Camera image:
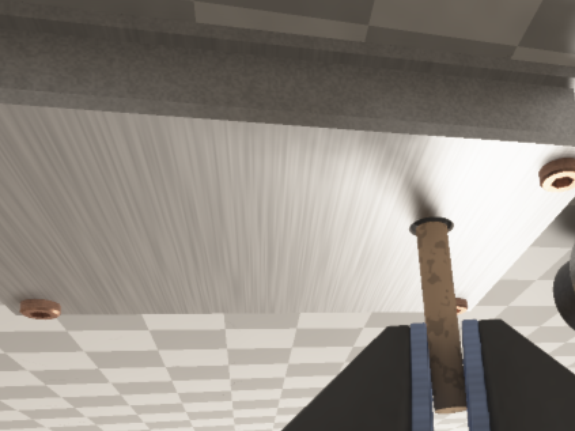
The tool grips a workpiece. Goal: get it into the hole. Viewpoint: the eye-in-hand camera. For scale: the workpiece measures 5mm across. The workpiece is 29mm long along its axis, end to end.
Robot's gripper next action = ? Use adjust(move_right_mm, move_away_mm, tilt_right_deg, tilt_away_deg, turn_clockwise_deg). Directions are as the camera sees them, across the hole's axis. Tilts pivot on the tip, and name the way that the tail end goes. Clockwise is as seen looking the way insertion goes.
adjust(0.0, -0.2, 0, 0, 0)
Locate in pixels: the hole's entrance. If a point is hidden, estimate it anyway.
(431,227)
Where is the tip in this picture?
(431,229)
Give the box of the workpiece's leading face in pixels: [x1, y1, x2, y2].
[415, 221, 447, 236]
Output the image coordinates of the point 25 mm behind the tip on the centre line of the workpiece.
(448,383)
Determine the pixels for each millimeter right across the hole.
6.4
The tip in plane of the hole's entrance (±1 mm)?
yes
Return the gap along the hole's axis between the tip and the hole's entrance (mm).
0.2 mm
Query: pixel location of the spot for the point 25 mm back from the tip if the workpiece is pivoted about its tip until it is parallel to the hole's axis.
(448,384)
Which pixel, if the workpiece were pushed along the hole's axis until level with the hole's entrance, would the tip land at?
(431,228)
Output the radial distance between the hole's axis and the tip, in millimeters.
0.2 mm
